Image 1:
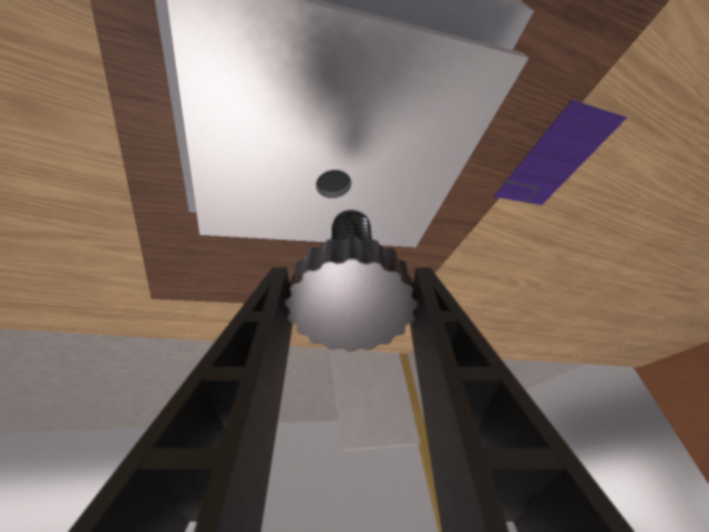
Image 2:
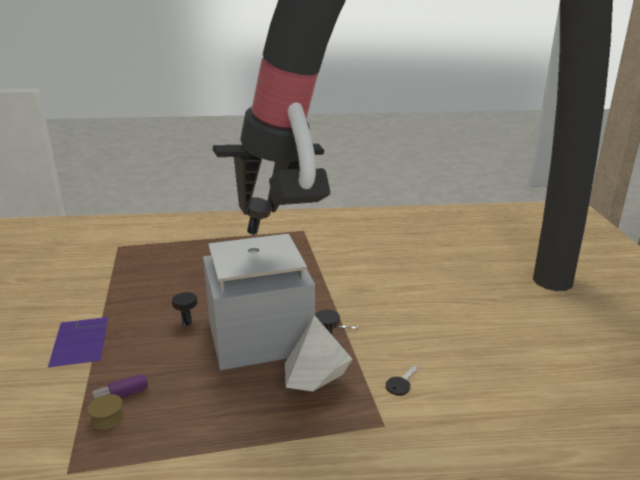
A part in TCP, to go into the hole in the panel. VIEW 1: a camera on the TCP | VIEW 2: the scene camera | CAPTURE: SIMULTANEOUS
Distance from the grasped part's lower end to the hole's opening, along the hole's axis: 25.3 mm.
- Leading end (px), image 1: (351, 225)
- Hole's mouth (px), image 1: (333, 184)
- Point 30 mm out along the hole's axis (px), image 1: (344, 249)
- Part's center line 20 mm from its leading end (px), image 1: (351, 268)
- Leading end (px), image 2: (252, 231)
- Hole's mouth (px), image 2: (253, 250)
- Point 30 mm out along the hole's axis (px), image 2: (252, 225)
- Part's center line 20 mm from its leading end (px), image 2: (255, 216)
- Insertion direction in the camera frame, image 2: [0.00, 0.90, 0.44]
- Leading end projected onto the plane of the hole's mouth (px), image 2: (253, 252)
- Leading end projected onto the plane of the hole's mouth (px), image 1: (340, 172)
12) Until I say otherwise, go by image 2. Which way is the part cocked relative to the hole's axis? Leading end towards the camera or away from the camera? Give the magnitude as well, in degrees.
10° away
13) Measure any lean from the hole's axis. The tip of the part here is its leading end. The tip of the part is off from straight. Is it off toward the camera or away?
away
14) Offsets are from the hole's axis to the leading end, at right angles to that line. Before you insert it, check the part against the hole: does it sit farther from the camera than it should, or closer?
Closer
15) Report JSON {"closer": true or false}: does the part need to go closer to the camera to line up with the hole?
{"closer": false}
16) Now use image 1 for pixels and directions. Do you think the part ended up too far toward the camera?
Yes
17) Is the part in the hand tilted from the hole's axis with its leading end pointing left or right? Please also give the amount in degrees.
6° right
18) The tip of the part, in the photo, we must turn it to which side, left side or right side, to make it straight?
left
